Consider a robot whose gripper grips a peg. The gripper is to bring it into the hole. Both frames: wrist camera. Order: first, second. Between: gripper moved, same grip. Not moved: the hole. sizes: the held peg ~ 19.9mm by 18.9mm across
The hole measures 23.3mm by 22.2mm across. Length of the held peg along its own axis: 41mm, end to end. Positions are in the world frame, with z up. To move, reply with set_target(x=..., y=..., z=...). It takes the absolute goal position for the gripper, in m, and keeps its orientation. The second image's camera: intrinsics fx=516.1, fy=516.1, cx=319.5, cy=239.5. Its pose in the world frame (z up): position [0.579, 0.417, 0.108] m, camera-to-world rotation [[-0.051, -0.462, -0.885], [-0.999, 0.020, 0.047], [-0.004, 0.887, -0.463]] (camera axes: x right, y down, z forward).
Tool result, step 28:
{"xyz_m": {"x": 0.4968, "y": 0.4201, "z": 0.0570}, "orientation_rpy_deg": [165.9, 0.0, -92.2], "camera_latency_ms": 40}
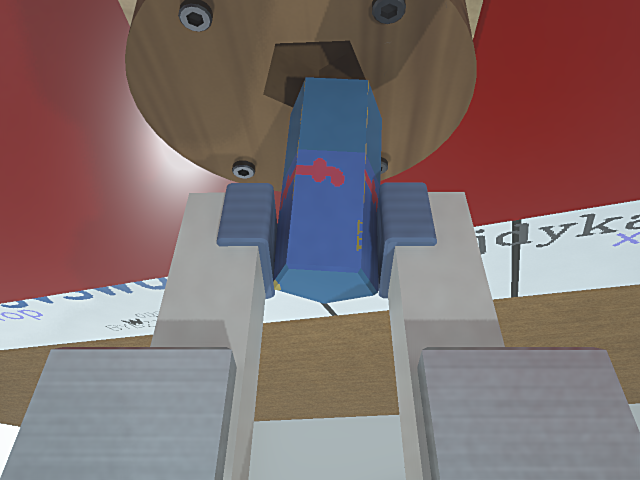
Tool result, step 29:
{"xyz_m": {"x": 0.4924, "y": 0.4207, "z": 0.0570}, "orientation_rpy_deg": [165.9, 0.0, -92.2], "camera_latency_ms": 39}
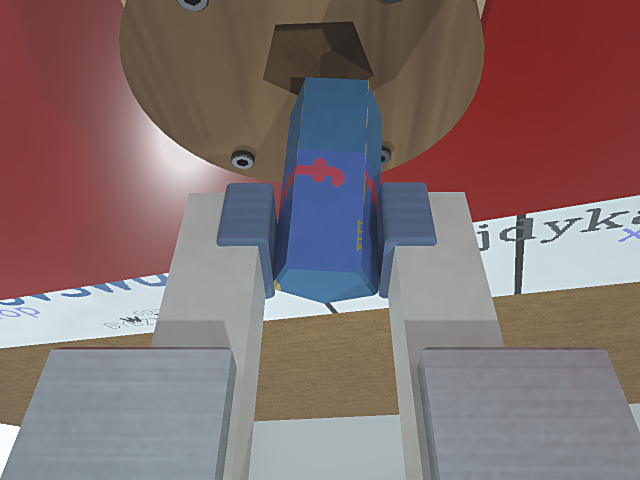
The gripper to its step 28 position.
set_target(x=0.4968, y=0.4201, z=0.0570)
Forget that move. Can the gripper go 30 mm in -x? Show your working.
Now at {"x": 0.4924, "y": 0.4207, "z": 0.0570}
Move by {"x": -0.0300, "y": 0.0000, "z": 0.0000}
x: 0.4924 - 0.0300 = 0.4624
y: 0.4207 + 0.0000 = 0.4207
z: 0.0570 + 0.0000 = 0.0570
Answer: set_target(x=0.4624, y=0.4207, z=0.0570)
